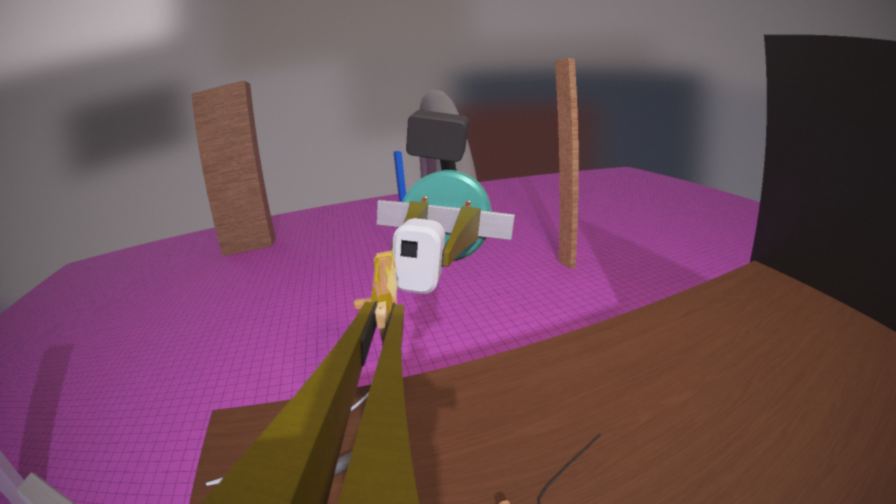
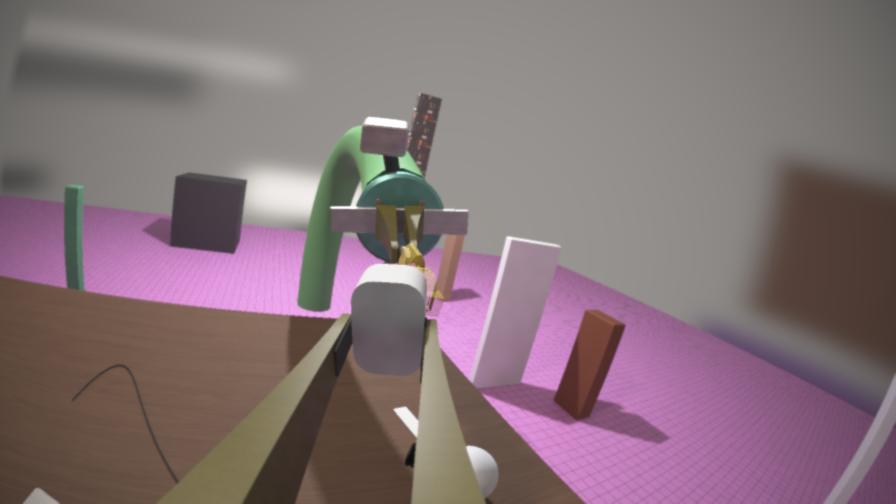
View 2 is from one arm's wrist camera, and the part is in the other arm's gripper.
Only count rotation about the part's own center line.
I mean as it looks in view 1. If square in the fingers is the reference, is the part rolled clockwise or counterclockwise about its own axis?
counterclockwise

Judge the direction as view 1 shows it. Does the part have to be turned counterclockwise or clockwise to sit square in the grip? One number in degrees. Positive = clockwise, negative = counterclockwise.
12

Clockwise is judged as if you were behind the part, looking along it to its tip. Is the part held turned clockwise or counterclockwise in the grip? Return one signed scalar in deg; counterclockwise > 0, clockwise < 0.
12

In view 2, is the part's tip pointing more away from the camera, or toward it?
toward

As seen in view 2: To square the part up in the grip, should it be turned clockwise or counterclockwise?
counterclockwise
